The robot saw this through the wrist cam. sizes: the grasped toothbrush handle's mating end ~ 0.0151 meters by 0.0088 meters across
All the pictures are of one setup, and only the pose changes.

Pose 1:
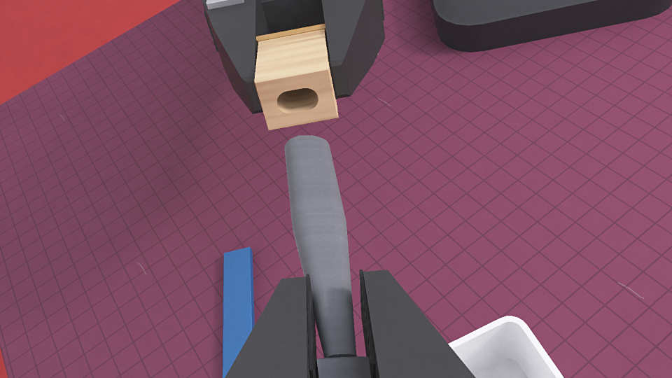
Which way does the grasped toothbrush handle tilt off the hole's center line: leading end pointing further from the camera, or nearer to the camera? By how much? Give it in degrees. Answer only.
2° further
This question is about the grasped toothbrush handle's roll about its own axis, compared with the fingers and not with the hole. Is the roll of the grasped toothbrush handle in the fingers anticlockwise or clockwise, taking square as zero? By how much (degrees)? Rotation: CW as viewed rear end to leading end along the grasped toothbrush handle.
9° clockwise
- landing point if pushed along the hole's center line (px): [304, 95]
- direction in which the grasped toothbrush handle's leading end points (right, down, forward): [-0.13, -0.60, 0.79]

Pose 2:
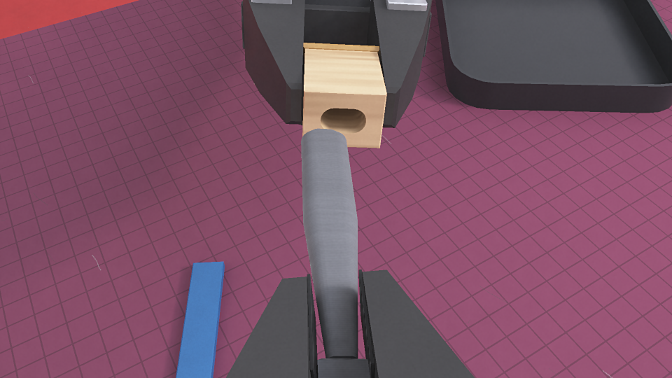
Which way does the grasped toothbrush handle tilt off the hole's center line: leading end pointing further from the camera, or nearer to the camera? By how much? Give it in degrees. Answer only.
2° nearer
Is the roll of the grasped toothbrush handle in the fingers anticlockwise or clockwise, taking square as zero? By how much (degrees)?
9° clockwise
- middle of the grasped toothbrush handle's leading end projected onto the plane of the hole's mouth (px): [322, 120]
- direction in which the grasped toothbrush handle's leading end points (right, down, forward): [-0.06, -0.63, 0.78]

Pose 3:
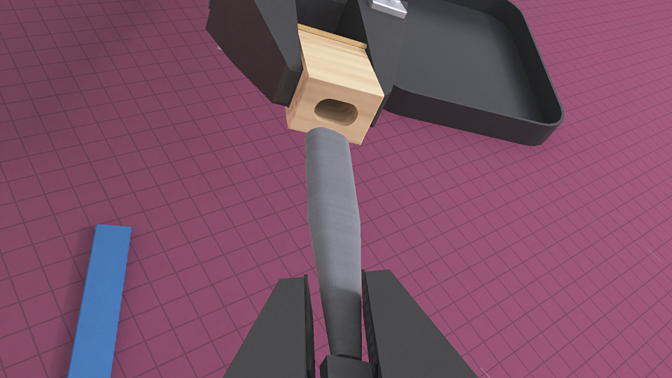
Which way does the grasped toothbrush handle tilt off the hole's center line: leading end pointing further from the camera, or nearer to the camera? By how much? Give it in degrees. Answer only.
3° further
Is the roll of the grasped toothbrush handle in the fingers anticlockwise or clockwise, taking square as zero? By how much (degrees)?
26° clockwise
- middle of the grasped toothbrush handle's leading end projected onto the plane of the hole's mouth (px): [321, 115]
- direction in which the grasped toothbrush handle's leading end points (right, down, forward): [-0.06, -0.63, 0.78]

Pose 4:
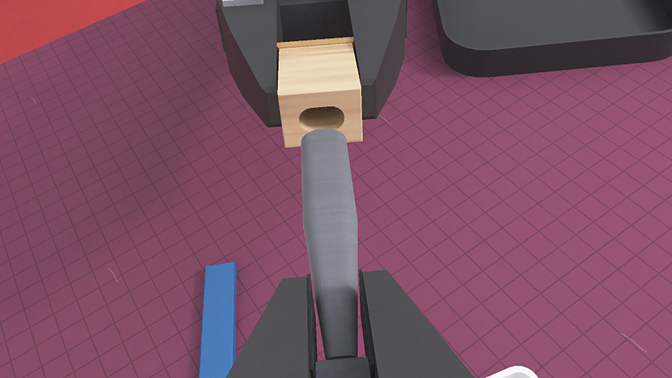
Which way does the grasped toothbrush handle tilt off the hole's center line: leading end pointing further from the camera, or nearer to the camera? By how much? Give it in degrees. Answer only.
0°
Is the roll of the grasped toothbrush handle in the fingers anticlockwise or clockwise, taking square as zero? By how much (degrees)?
0°
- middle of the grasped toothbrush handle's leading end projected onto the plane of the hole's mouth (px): [321, 119]
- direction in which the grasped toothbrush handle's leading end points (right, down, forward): [-0.06, -0.63, 0.78]

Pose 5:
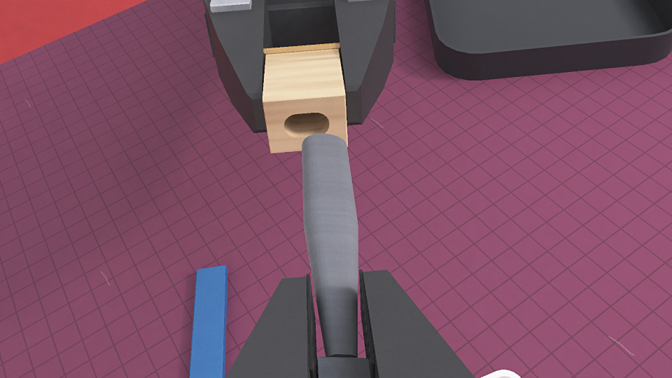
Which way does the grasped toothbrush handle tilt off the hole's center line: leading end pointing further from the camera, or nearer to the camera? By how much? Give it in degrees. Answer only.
2° further
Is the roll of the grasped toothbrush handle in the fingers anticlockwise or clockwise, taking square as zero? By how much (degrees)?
11° clockwise
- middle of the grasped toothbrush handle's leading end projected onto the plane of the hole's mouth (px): [322, 123]
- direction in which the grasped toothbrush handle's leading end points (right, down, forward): [-0.06, -0.61, 0.79]

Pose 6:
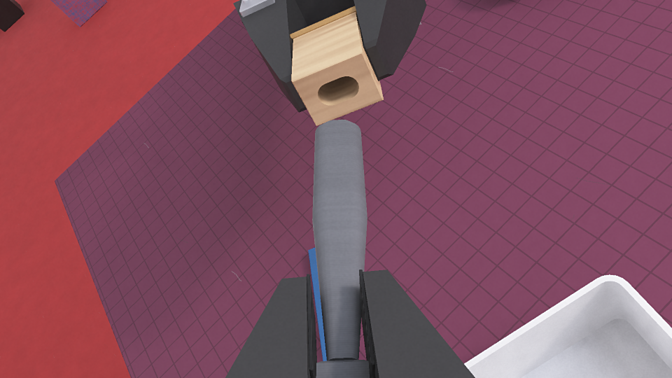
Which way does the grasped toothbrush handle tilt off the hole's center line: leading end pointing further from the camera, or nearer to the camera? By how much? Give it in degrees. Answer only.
1° nearer
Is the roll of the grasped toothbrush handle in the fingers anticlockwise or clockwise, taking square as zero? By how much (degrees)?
0°
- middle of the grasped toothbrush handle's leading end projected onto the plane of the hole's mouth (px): [334, 82]
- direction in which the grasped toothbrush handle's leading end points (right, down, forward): [-0.01, -0.67, 0.75]

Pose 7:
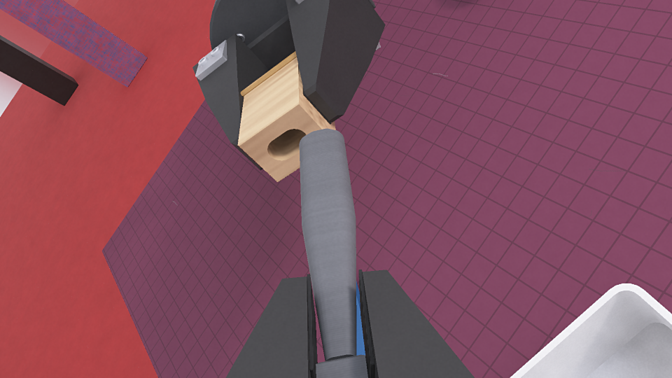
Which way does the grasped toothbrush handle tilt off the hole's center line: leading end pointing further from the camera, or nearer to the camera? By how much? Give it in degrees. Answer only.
0°
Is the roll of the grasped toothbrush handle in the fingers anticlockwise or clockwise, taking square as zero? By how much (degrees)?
9° anticlockwise
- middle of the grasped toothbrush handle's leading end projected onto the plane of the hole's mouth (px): [319, 119]
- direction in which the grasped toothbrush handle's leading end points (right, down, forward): [-0.07, -0.62, 0.78]

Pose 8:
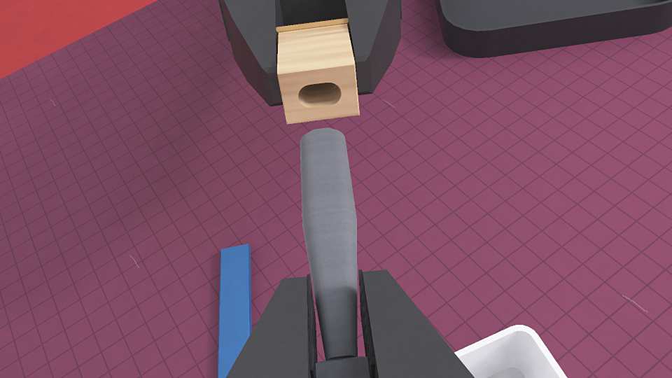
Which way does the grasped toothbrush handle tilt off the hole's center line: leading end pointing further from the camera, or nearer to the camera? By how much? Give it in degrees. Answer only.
0°
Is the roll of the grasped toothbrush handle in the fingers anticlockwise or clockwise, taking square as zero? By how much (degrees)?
3° anticlockwise
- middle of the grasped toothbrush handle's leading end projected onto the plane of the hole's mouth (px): [318, 95]
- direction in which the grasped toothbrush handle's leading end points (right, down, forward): [-0.07, -0.63, 0.77]
